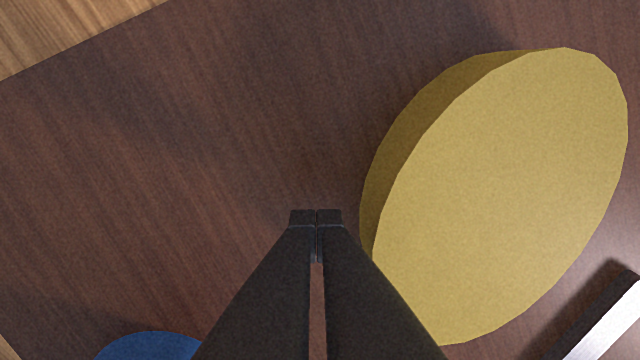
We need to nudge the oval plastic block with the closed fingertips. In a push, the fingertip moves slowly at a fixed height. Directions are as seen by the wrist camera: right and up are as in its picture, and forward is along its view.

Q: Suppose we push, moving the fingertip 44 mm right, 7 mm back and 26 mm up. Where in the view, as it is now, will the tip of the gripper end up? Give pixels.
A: (430, 162)

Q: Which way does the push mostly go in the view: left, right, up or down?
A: right

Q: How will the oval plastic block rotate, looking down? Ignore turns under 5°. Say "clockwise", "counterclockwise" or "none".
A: clockwise
